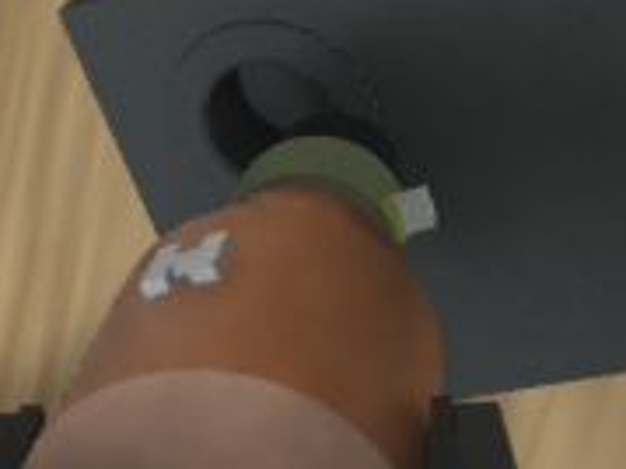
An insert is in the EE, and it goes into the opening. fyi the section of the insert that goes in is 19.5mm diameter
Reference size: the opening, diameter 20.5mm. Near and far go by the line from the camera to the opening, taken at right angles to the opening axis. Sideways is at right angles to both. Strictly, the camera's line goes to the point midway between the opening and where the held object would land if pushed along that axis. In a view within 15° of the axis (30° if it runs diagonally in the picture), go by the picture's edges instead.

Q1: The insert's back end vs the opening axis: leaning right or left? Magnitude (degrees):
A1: 4° right
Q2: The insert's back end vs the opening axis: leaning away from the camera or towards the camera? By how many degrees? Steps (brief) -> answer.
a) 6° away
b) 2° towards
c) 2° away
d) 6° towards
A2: If it were straight, the insert would be seen about 31° from end-on
It's seen about 25° from end-on
Its back end leans 31 - 25 = 6° towards the camera, so its tip points away from the camera
Answer: d
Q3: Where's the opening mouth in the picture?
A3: (271, 126)
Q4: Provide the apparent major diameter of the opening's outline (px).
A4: 138
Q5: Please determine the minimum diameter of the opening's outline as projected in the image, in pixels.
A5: 117
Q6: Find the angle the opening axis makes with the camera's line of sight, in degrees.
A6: 31
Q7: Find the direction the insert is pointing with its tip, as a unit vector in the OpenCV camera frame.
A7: [0.05, -0.38, 0.92]
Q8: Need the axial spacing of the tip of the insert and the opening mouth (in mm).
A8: 1.3
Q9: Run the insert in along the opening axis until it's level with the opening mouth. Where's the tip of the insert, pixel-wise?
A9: (339, 162)
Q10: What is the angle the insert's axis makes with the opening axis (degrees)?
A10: 8
